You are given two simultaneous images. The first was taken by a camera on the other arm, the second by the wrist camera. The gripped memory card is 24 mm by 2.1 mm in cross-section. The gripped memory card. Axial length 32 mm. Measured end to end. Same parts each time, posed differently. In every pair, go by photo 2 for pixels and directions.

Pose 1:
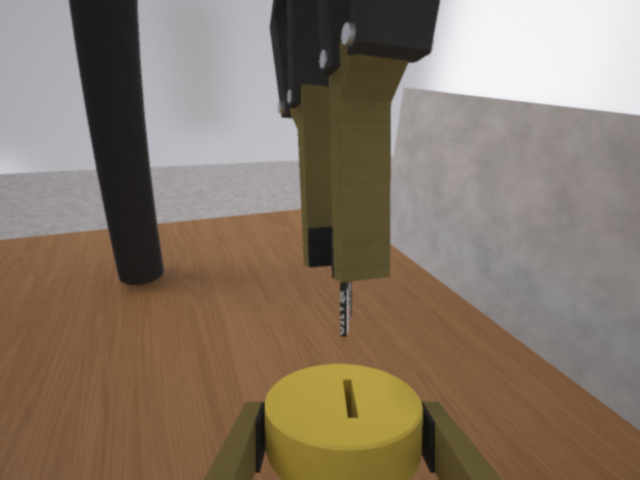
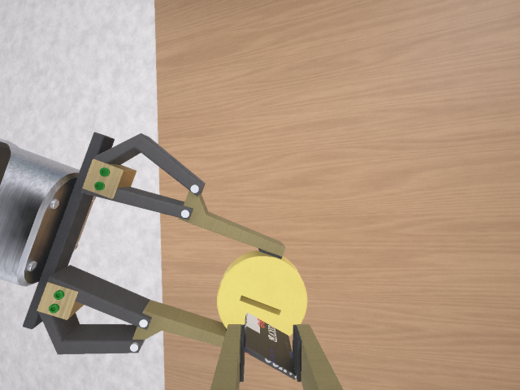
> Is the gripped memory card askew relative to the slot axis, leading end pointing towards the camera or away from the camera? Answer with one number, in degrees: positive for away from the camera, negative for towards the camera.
1
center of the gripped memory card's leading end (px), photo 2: [266, 325]
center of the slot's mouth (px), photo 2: [260, 305]
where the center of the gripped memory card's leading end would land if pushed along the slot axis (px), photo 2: [265, 305]
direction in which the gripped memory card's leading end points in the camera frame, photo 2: [-0.02, -0.02, 1.00]

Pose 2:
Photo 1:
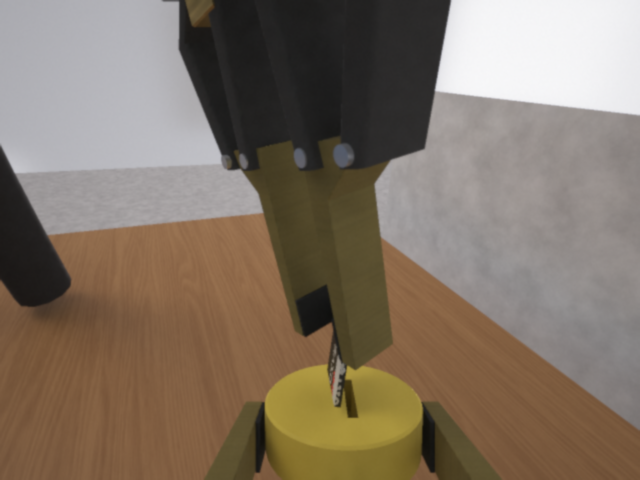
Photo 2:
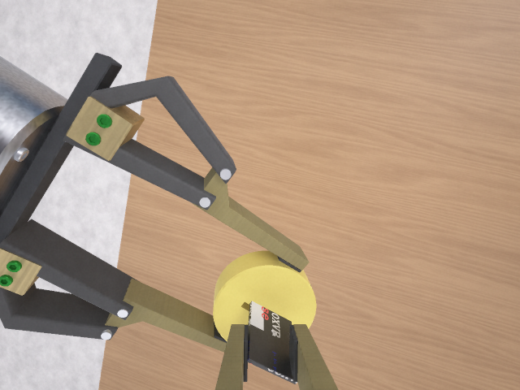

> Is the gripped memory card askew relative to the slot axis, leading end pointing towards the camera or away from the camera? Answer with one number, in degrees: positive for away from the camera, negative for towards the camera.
-4

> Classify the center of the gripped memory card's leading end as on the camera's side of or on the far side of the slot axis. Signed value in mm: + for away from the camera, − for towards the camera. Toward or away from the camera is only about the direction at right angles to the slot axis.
-3.6
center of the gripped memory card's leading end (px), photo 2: [270, 312]
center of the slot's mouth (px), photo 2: [262, 315]
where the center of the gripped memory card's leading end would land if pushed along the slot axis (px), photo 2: [270, 308]
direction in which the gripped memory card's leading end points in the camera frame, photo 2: [0.01, -0.38, 0.92]

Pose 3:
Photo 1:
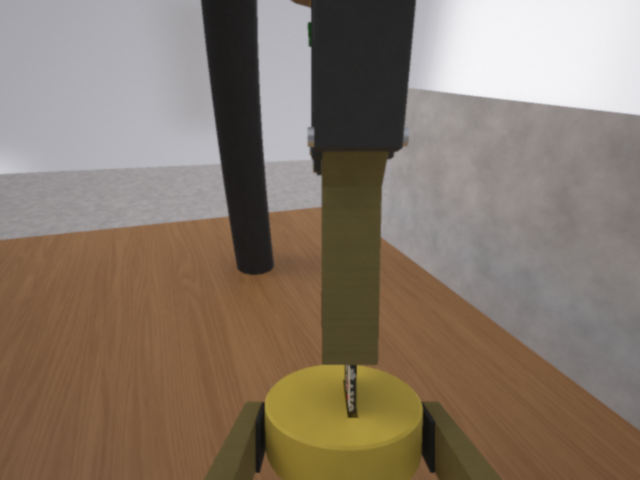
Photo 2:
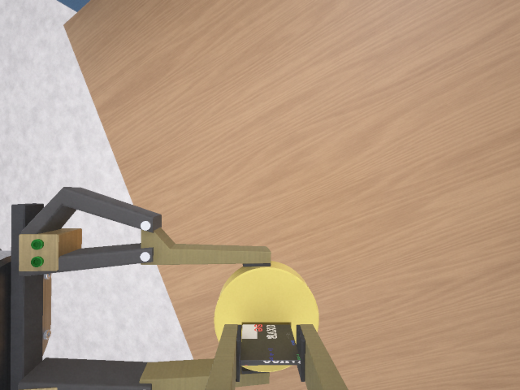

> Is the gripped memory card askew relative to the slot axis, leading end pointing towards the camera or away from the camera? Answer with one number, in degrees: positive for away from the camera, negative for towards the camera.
0

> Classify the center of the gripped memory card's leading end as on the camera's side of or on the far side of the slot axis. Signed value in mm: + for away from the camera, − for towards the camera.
0.0
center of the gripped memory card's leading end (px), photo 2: [266, 326]
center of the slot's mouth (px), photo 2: [266, 325]
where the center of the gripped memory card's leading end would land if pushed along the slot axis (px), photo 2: [266, 325]
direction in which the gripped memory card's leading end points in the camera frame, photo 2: [-0.03, -0.01, 1.00]

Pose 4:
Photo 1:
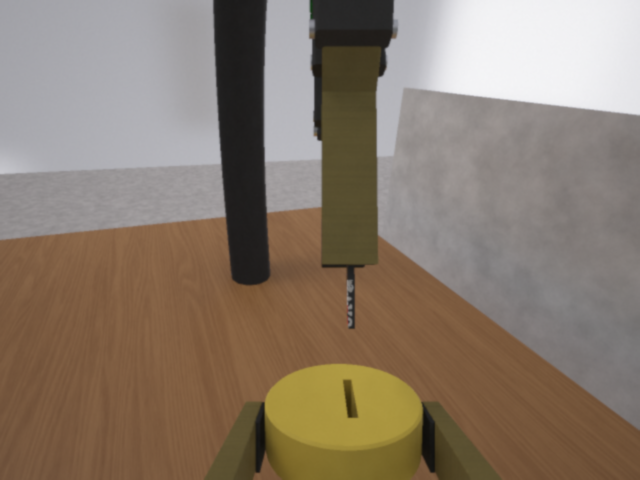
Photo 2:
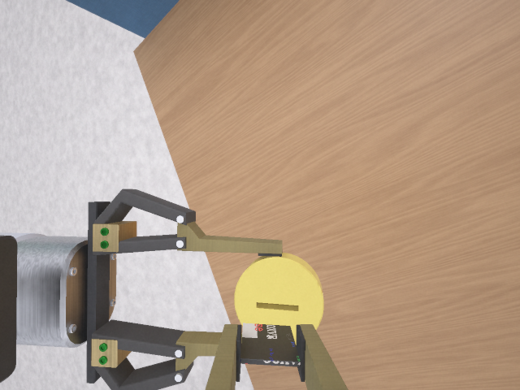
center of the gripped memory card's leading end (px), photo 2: [266, 326]
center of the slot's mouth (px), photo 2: [277, 306]
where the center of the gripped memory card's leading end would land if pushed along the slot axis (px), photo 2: [273, 306]
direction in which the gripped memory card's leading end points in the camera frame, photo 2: [-0.03, -0.01, 1.00]

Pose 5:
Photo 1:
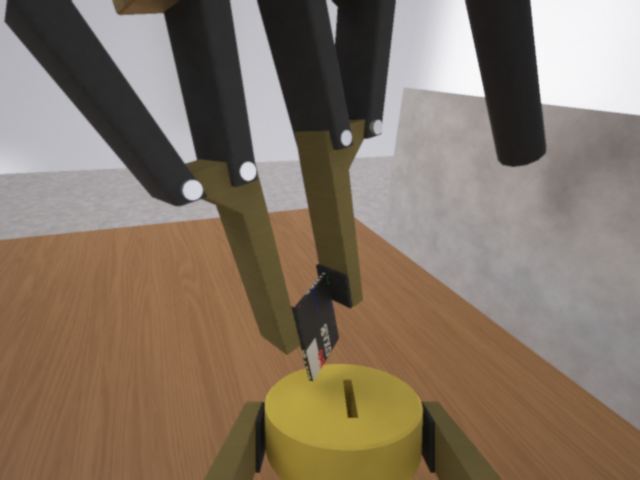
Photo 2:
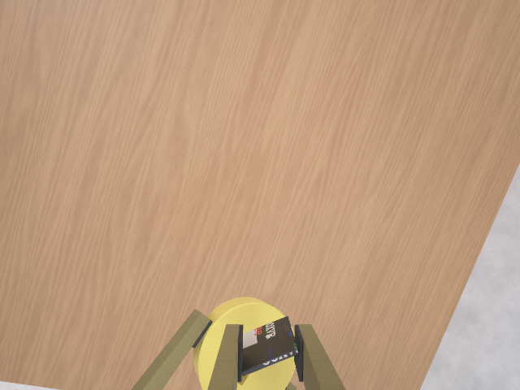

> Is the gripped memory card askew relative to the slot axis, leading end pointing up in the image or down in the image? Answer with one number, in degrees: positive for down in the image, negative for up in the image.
-9

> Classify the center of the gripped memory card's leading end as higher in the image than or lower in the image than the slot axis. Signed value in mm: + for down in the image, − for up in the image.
-18.1
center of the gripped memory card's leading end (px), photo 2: [266, 326]
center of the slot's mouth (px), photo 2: [254, 360]
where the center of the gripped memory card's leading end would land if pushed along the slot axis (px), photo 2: [261, 322]
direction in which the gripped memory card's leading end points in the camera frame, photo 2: [-0.03, -0.01, 1.00]

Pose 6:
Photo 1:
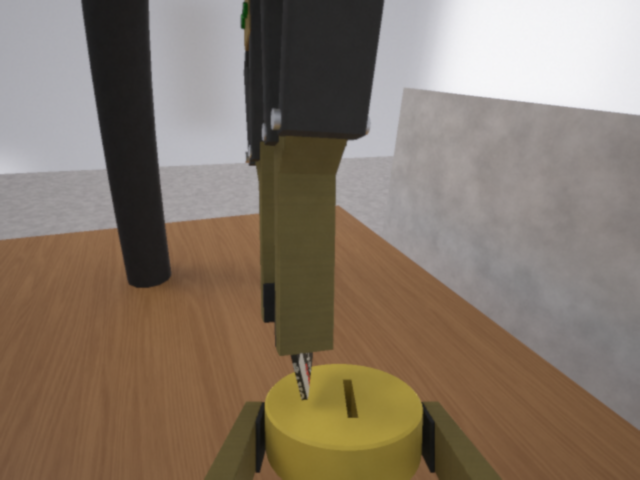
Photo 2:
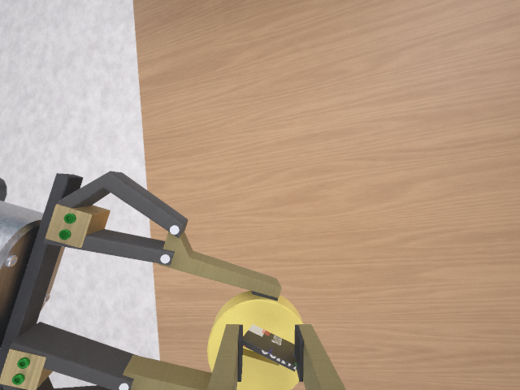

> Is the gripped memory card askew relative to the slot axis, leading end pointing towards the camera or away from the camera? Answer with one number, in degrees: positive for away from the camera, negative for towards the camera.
15

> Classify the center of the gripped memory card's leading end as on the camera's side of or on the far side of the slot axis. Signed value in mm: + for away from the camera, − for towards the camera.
-12.0
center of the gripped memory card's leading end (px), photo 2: [273, 336]
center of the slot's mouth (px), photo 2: [257, 355]
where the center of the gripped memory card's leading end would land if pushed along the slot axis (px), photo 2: [273, 331]
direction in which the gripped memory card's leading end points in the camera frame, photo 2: [0.12, 0.24, 0.96]
